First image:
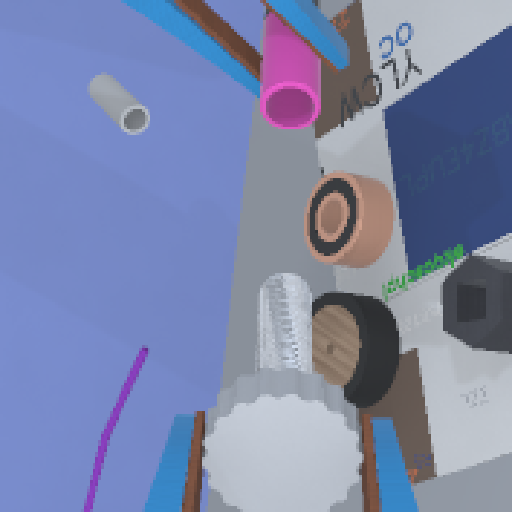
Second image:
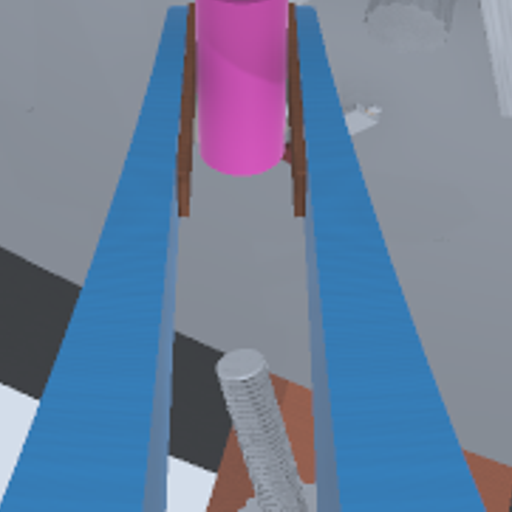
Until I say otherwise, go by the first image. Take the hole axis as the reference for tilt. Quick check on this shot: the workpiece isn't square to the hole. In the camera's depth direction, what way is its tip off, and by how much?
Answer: Away from the camera, 19°

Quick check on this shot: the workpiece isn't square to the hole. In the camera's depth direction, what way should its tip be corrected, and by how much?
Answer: Toward the camera, 19°
